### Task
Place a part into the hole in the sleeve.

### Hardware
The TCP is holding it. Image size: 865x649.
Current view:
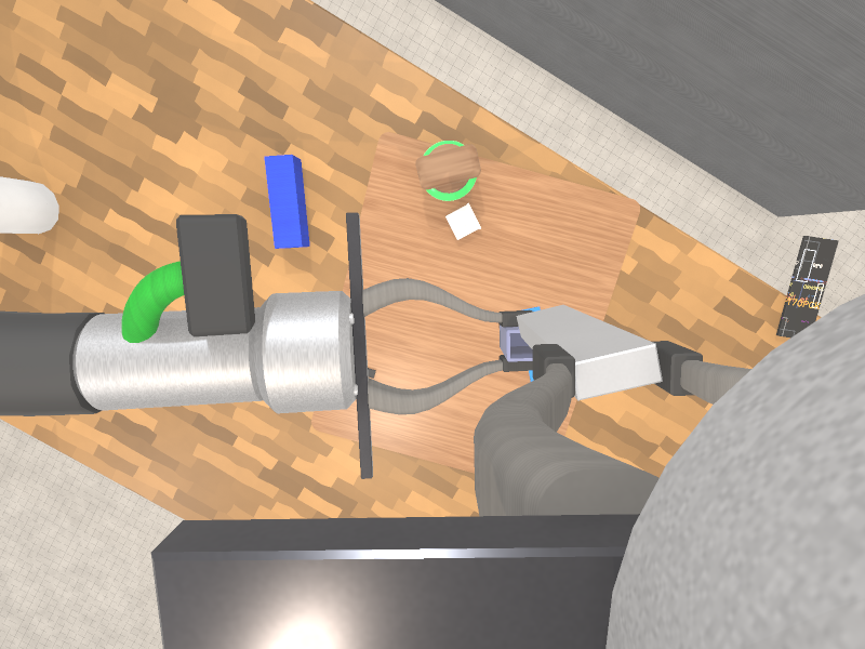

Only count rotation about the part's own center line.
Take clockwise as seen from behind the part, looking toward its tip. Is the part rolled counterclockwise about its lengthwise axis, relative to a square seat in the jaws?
yes
